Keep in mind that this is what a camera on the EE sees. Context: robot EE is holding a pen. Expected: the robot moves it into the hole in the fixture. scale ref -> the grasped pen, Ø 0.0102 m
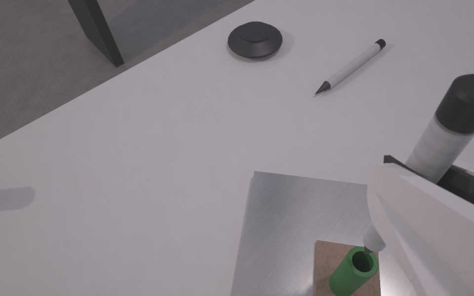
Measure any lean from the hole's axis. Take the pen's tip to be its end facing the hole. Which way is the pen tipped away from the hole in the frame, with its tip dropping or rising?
dropping
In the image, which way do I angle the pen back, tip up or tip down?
Tip up
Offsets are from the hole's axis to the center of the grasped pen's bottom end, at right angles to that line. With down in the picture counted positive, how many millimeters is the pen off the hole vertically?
-0.9 mm
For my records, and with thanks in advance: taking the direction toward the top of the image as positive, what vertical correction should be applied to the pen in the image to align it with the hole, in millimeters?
-0.9 mm
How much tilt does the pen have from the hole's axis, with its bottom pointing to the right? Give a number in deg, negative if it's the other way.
2
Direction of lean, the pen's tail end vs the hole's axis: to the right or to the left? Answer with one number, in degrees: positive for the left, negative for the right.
2
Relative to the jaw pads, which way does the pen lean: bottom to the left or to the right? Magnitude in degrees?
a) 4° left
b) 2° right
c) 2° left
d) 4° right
b
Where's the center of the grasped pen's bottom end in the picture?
(365,253)
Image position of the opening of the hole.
(362,261)
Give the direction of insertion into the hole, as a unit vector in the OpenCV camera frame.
[0.06, 0.57, 0.82]
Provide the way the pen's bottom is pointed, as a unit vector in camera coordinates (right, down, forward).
[0.09, 0.59, 0.80]
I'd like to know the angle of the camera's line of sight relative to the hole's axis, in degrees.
22°
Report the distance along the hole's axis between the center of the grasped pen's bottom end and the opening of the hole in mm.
11.0 mm
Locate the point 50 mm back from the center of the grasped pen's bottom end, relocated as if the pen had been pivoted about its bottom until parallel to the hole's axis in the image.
(402,211)
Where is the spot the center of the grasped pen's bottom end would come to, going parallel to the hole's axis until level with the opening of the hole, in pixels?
(359,259)
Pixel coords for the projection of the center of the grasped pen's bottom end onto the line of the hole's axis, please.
(368,255)
